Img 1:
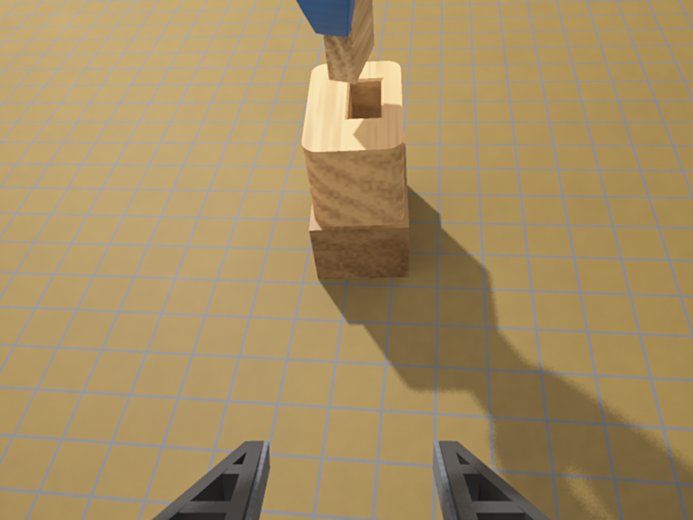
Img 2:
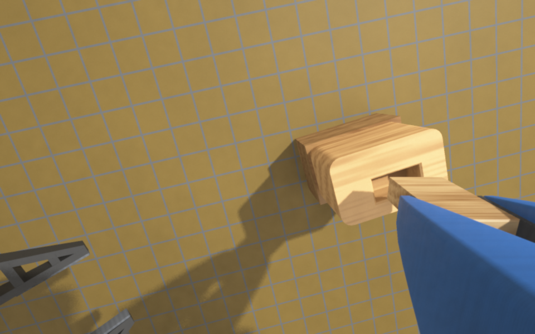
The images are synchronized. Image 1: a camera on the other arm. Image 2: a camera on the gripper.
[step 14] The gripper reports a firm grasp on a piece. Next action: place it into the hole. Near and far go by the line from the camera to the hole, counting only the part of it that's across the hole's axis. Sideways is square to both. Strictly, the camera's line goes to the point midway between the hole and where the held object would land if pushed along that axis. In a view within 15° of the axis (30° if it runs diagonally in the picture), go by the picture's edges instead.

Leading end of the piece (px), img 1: [352, 63]
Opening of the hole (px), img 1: [364, 97]
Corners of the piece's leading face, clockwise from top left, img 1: [349, 43], [372, 46], [355, 84], [330, 80]
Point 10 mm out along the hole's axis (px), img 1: [363, 75]
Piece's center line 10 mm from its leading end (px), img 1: [350, 40]
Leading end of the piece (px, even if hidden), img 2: [413, 187]
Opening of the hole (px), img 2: [398, 184]
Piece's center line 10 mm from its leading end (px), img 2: [425, 196]
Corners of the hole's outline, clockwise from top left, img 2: [371, 180], [420, 164], [423, 187], [376, 203]
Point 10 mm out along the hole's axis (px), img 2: [409, 190]
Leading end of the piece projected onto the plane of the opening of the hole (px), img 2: [394, 177]
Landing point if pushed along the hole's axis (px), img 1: [355, 99]

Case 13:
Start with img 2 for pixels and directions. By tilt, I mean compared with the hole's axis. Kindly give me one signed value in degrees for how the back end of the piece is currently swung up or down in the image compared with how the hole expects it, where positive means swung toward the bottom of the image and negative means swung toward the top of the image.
+5°

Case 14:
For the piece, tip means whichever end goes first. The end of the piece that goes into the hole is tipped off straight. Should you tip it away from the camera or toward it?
toward

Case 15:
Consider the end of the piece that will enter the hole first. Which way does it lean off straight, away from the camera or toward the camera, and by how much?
Away from the camera, 5°

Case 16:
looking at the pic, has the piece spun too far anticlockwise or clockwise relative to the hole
clockwise

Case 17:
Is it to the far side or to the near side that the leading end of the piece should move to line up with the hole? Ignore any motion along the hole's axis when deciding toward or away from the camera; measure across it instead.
Far side

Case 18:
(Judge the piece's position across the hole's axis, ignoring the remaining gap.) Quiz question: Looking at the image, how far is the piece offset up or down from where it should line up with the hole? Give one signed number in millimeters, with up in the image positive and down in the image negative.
+2 mm

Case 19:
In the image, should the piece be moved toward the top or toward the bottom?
Bottom

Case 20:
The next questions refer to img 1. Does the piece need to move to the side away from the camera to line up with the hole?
Yes

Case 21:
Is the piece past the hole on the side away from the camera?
No
